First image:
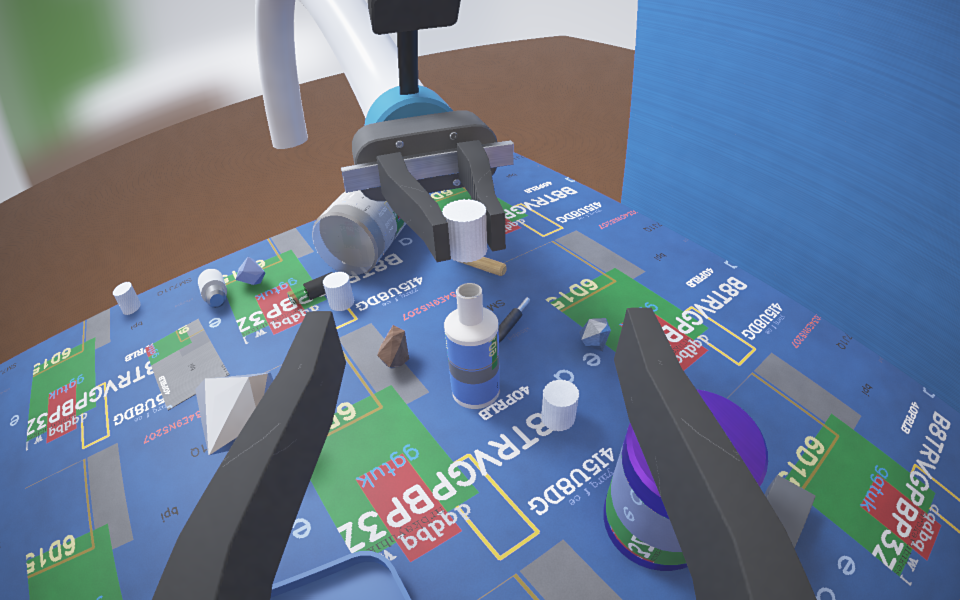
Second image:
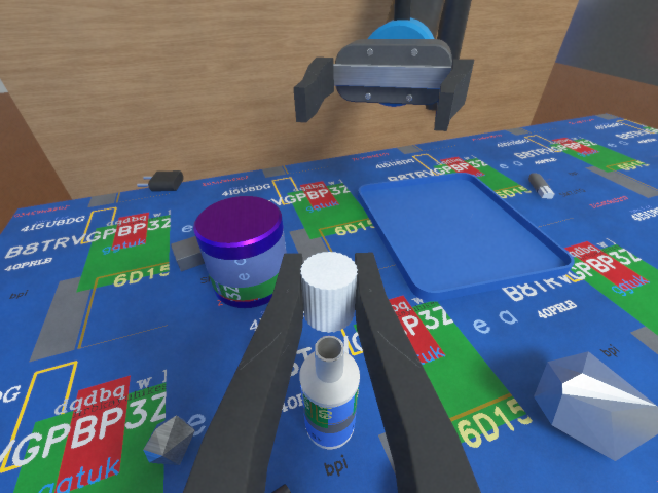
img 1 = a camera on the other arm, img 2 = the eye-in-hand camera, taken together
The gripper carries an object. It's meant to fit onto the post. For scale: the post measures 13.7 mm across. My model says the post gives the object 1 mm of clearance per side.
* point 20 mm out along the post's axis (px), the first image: (467, 259)
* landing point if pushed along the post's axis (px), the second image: (329, 347)
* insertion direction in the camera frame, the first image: [0.04, 0.78, 0.63]
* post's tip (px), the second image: (329, 348)

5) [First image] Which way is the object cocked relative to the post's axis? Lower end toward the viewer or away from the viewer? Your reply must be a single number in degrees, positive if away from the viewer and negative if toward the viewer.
2

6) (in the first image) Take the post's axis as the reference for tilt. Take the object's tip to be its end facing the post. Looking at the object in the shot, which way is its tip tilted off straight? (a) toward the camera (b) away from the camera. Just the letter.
b
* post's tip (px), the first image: (469, 290)
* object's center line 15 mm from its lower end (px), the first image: (465, 224)
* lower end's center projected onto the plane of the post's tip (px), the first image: (469, 290)
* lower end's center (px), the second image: (329, 311)
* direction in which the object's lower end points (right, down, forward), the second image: [0.00, 0.79, 0.62]

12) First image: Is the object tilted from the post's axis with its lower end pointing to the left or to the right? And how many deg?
0°
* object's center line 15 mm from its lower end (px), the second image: (329, 285)
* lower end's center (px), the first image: (466, 250)
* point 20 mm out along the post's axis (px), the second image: (329, 320)

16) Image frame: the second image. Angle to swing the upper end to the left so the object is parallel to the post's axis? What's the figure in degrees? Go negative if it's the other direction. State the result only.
0
